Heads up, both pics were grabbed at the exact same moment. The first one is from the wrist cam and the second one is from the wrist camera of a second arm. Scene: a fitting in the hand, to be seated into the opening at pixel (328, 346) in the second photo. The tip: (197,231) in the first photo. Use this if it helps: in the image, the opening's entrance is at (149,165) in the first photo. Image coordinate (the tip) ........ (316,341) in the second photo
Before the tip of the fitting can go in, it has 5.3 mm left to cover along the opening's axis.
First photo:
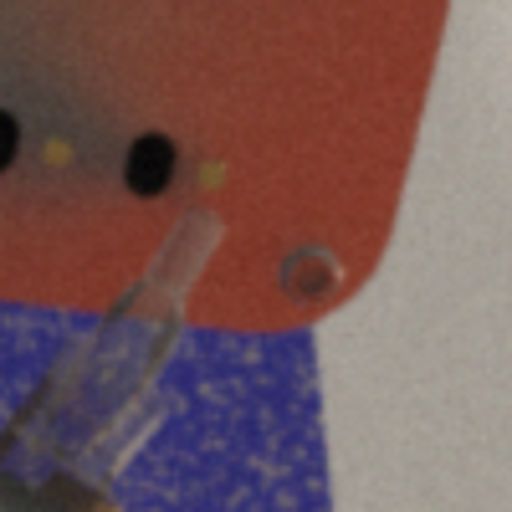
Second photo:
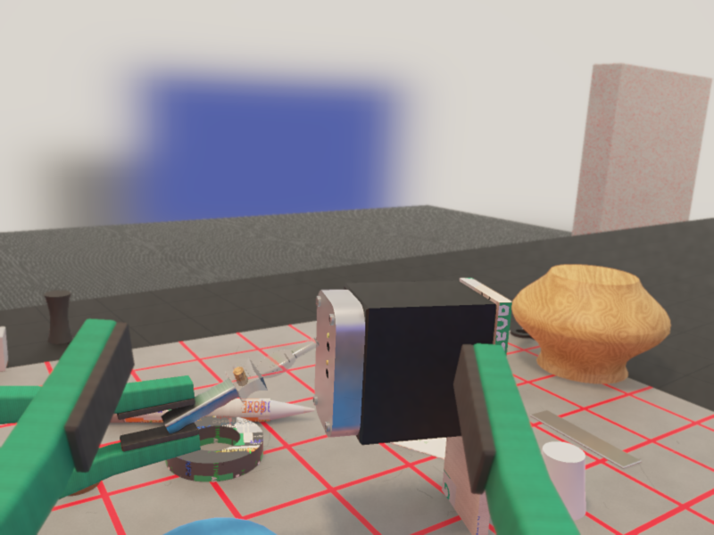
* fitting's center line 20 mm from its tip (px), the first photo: (104,383)
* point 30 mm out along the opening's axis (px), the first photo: (205,341)
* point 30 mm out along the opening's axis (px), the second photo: (252,350)
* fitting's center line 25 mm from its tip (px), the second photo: (260,372)
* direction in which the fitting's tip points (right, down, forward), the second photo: [0.83, -0.44, 0.34]
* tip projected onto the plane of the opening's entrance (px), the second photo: (329,340)
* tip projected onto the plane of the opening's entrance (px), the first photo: (187,203)
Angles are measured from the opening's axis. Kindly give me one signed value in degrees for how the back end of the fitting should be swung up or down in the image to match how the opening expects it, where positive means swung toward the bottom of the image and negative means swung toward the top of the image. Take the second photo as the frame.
-25.6°
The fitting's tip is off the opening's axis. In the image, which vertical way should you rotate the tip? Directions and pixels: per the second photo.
Down
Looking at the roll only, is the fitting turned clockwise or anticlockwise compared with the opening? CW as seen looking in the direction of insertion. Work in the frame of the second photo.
clockwise
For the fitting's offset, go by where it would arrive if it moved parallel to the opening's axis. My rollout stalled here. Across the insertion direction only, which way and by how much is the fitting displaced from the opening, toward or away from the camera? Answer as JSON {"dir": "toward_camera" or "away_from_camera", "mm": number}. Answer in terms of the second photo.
{"dir": "toward_camera", "mm": 4}
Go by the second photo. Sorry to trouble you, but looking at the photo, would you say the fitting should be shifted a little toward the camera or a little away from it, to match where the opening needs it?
away
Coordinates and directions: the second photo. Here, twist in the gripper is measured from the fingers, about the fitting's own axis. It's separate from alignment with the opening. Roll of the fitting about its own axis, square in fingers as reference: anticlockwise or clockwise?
clockwise
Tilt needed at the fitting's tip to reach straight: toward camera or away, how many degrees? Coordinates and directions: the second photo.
Toward, 4.0°
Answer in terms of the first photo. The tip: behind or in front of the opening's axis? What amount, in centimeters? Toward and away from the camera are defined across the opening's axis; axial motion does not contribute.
0.4 cm behind
